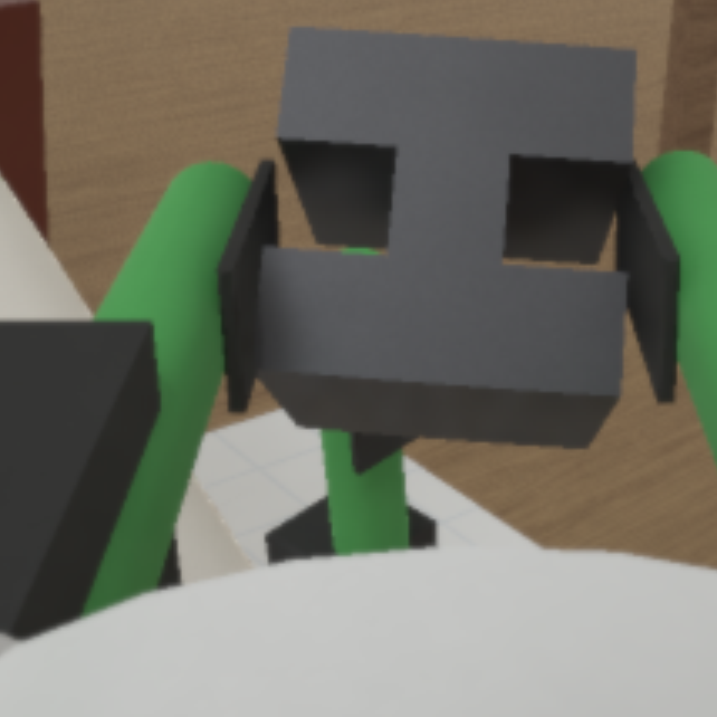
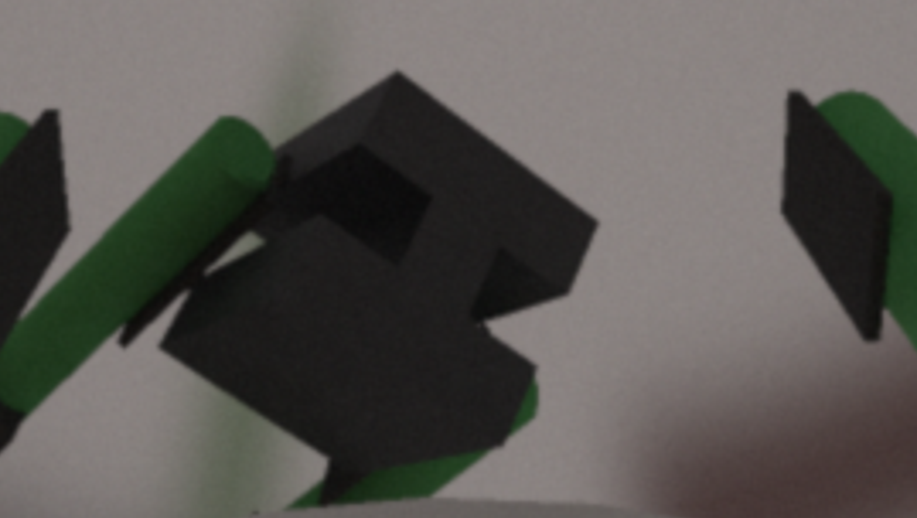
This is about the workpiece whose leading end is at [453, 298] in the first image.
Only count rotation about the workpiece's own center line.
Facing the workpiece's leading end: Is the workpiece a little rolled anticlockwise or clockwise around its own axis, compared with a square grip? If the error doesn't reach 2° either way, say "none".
Anticlockwise
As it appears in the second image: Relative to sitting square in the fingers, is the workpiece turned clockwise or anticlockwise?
Anticlockwise
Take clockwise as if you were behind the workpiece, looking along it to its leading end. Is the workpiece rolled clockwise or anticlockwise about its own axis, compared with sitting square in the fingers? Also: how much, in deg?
Clockwise, 6°
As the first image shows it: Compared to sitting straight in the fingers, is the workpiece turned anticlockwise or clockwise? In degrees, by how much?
Clockwise, 6°
